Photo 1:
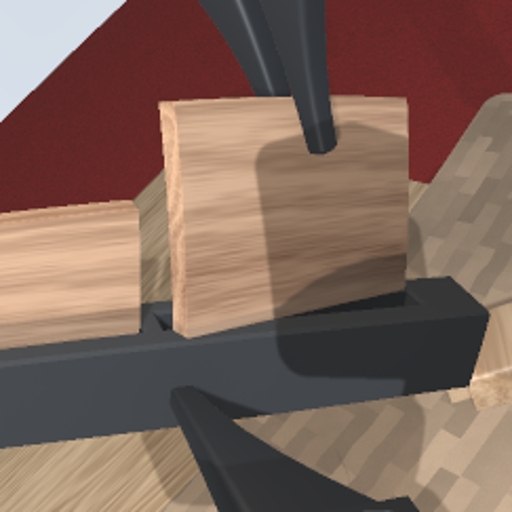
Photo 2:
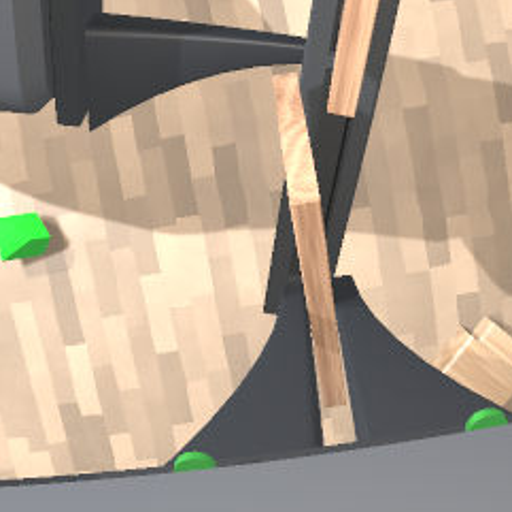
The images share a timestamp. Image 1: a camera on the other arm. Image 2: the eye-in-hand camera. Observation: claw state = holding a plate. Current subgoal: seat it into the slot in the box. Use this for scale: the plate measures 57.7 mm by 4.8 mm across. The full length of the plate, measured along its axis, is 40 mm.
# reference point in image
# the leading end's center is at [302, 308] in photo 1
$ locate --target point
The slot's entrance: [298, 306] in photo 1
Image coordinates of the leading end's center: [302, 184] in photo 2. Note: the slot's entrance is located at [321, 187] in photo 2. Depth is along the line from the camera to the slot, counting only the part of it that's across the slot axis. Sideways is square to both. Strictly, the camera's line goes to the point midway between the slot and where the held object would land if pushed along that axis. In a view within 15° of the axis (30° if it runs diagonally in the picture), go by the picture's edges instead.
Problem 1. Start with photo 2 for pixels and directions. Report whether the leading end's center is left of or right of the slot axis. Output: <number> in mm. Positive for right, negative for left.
-4
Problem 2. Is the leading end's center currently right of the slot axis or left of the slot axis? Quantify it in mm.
Left, 4 mm
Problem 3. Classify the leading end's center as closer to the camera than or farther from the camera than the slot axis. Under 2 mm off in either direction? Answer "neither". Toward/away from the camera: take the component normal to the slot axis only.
neither
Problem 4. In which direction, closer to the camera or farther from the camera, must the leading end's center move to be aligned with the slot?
Farther
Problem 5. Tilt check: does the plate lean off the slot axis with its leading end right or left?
Left
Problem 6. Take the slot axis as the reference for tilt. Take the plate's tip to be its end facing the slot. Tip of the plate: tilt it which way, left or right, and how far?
12° to the right
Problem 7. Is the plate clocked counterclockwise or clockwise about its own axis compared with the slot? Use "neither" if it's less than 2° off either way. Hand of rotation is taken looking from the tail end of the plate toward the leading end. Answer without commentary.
Counterclockwise
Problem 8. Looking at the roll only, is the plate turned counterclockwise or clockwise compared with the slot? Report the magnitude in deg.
Counterclockwise, 15°
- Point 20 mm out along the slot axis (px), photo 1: [309, 212]
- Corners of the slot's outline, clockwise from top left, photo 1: [156, 312], [407, 288], [422, 302], [165, 328]
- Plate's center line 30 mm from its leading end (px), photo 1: [301, 150]
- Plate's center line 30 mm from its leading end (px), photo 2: [317, 282]
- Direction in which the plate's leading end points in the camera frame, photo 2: [-0.05, -0.72, 0.69]
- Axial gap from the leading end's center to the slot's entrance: 2 mm
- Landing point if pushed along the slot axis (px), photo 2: [303, 179]
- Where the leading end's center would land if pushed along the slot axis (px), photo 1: [301, 317]
